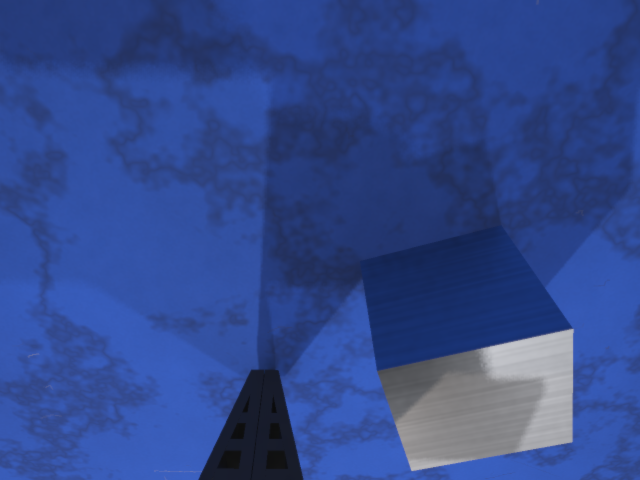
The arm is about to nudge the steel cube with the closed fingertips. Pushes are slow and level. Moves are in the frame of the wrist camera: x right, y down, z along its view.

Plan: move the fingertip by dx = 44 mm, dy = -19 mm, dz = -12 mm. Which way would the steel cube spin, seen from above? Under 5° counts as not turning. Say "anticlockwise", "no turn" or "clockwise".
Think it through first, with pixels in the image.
The push goes from [265, 384] to [436, 321].
In the image, it goes mostly right.
The center of mass is at [457, 344]. Projected to the push's height, it's at [443, 306].
The push's line passes below the center of mass.
Pushing right, below the center of mass, turns it counterclockwise.
Answer: anticlockwise

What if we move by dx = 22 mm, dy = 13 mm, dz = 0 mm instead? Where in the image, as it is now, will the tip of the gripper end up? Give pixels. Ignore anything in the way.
[345, 433]

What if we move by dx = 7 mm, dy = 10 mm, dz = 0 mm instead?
[289, 421]

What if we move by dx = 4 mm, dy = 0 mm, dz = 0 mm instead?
[281, 384]
